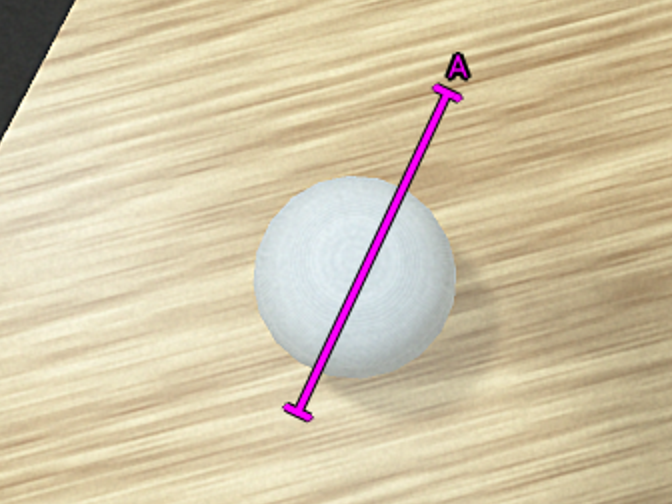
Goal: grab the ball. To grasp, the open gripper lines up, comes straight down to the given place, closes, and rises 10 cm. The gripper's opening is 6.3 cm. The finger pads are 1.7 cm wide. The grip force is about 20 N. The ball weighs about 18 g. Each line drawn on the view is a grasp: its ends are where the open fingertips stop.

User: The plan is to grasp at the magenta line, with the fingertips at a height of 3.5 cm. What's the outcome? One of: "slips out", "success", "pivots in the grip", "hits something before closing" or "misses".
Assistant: slips out
